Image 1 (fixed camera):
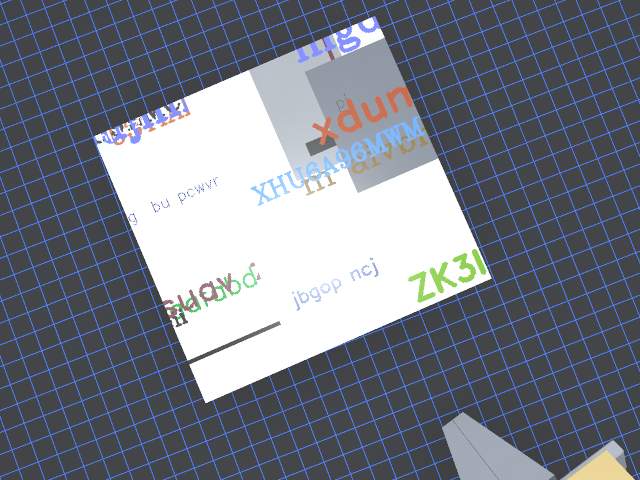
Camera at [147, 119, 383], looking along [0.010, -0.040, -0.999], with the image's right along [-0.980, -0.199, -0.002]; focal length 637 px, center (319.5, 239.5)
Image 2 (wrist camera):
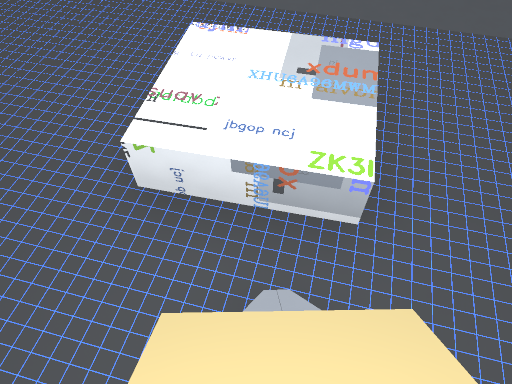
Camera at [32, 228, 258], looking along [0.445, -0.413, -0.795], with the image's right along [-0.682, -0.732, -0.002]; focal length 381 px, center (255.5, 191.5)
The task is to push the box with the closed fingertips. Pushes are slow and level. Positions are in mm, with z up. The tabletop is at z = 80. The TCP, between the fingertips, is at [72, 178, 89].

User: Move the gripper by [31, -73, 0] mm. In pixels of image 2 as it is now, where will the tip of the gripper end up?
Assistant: [328, 182]

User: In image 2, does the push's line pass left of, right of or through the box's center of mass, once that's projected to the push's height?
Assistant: Right of it

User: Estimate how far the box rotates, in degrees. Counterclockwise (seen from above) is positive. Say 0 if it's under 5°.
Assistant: 13
